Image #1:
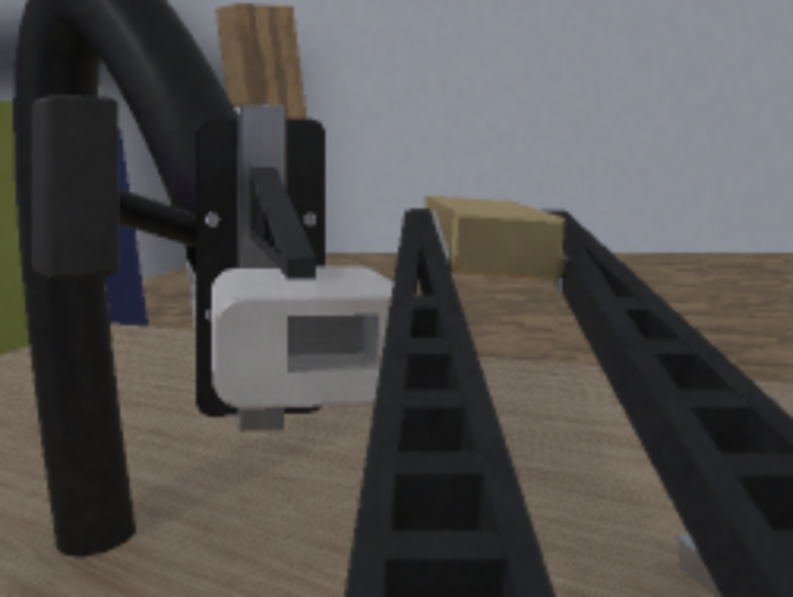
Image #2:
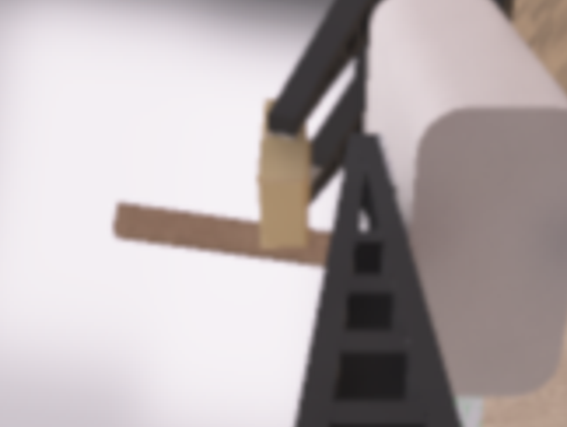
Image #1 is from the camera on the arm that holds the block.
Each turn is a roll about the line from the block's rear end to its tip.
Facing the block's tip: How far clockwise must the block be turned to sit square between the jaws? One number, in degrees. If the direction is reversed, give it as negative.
4
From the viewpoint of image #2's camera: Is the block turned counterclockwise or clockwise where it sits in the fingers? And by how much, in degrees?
counterclockwise, 4°
